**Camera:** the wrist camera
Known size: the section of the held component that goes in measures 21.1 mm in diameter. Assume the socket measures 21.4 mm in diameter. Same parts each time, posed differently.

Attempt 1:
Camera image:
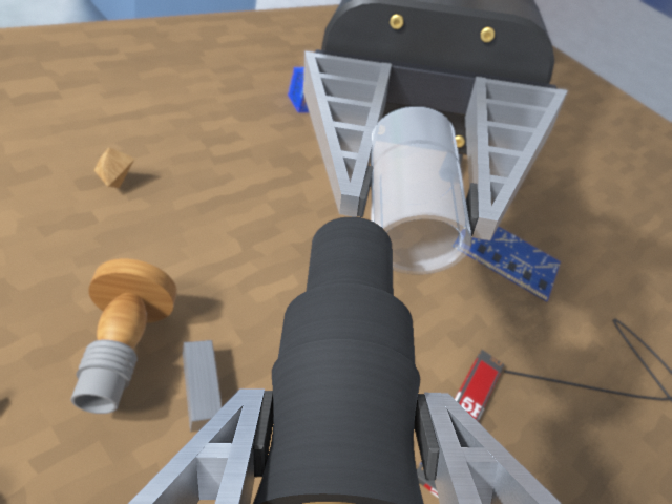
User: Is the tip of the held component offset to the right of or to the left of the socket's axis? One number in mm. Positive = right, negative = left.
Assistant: -18.4
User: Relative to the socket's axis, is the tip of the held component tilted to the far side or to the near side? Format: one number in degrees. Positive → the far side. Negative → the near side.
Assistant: 6
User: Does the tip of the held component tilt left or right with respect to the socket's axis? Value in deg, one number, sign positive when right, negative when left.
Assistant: 1
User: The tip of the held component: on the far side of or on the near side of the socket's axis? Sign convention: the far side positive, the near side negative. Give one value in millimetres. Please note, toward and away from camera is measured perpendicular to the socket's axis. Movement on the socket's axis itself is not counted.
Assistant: -5.2
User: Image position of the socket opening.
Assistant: x=421, y=246
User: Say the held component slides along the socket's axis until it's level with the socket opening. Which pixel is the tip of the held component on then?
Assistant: x=352, y=237

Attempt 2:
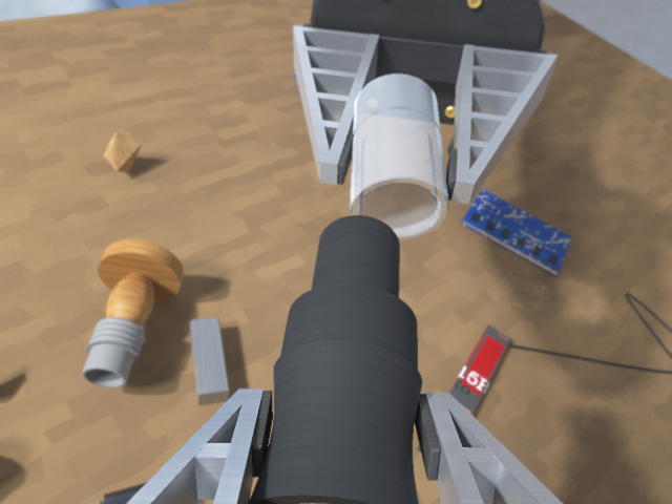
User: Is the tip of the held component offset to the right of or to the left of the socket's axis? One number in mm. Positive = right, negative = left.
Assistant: -10.7
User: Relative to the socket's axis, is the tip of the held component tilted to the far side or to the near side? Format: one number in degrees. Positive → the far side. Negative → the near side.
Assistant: 6
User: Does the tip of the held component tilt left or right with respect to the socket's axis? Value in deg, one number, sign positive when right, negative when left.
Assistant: 3
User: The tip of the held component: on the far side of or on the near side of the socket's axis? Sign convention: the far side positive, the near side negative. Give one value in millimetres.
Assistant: -0.9
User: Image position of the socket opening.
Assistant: x=399, y=211
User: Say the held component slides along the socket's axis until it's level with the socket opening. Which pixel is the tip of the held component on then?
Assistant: x=360, y=210

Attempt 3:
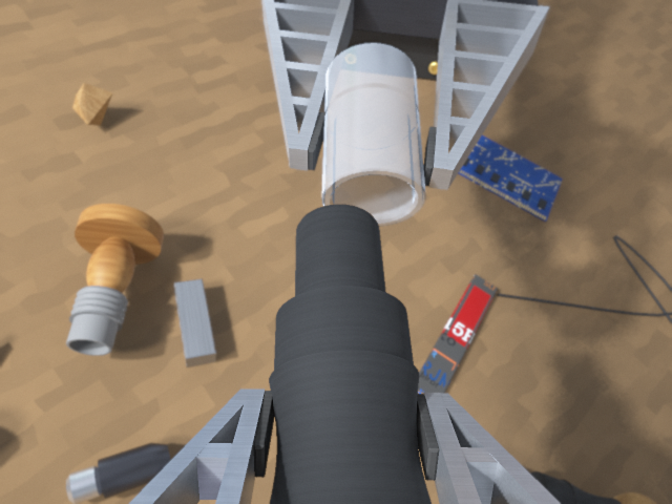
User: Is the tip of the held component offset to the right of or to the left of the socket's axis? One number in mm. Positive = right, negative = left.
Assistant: -9.2
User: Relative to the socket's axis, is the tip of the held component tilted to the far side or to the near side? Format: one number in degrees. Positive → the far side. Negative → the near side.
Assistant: 7
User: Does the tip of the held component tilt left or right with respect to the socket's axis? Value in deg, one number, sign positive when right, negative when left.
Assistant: -3
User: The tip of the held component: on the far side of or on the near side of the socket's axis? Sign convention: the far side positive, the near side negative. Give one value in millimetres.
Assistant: 0.5
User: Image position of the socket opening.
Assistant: x=373, y=201
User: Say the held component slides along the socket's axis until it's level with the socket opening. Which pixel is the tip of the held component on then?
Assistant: x=338, y=202

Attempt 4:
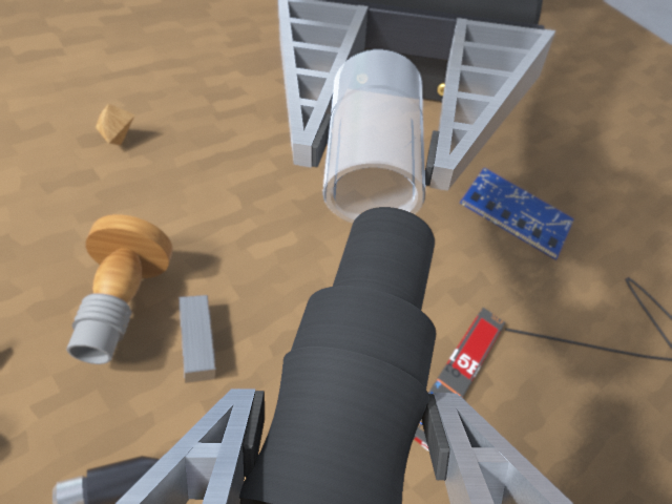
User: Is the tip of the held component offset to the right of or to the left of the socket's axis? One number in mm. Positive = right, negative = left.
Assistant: 5.2
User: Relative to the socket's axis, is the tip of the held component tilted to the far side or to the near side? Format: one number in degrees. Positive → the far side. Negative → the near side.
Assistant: 2
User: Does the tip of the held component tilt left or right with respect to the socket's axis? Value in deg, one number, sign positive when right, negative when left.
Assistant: 12
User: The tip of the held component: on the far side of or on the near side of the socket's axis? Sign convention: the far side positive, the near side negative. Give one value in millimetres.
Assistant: 0.7
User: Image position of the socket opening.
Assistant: x=373, y=197
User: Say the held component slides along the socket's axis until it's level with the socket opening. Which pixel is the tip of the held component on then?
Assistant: x=393, y=199

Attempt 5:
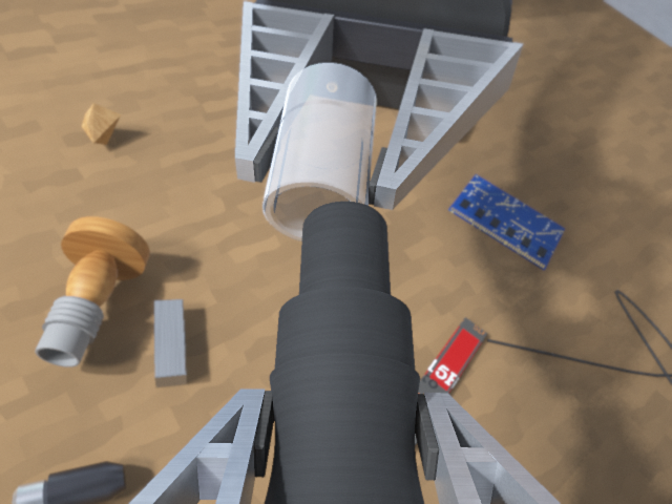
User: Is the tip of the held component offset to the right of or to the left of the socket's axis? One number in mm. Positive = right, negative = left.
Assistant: 7.9
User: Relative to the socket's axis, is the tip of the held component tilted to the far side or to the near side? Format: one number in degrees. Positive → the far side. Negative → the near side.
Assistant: 0
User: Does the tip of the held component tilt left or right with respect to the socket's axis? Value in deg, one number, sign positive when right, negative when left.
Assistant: -5
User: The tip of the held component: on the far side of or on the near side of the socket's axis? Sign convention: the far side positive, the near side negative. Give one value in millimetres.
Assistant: -1.2
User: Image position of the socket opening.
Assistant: x=314, y=215
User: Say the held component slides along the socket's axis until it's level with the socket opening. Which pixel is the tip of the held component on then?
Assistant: x=345, y=216

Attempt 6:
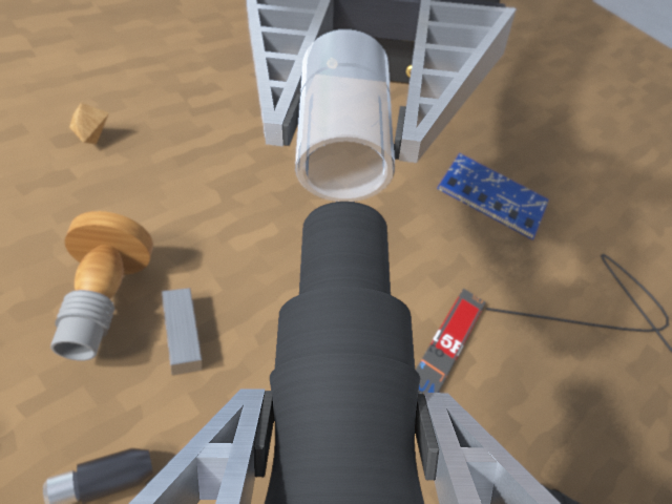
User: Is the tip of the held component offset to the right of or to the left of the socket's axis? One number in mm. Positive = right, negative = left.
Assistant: 0.0
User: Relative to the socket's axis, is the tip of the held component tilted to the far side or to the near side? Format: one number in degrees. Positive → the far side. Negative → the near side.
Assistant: 0
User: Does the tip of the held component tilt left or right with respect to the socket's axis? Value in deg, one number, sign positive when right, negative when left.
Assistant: 0
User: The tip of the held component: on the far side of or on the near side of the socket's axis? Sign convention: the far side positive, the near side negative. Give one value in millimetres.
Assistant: 0.0
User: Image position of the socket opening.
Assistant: x=345, y=171
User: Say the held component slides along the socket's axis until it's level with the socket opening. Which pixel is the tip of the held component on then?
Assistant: x=345, y=171
